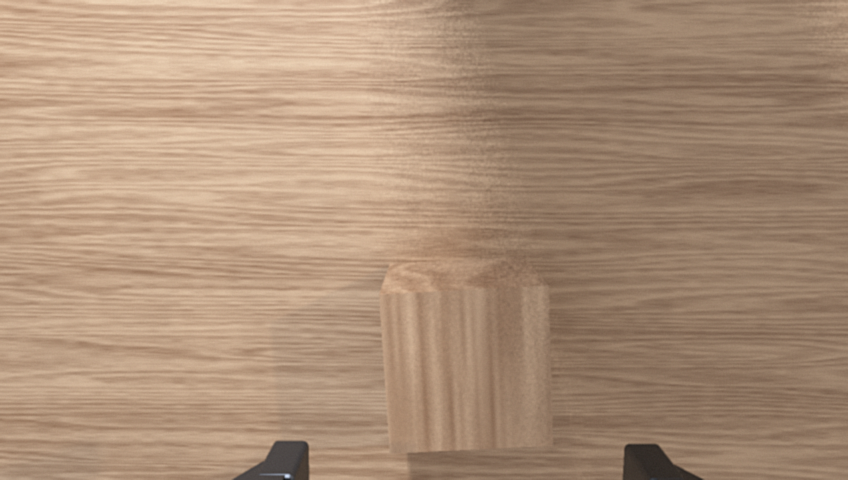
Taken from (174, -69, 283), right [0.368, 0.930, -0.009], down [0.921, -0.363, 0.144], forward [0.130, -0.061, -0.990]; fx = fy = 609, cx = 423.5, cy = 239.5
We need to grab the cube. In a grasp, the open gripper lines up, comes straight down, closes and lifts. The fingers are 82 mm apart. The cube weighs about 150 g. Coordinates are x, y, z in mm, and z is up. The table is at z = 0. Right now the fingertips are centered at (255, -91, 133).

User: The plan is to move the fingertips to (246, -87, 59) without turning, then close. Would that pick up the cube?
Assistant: Yes

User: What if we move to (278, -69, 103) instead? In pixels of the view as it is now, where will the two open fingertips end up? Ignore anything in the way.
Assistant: (421, 462) and (681, 464)

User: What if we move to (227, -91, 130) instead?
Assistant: (271, 371) and (583, 373)
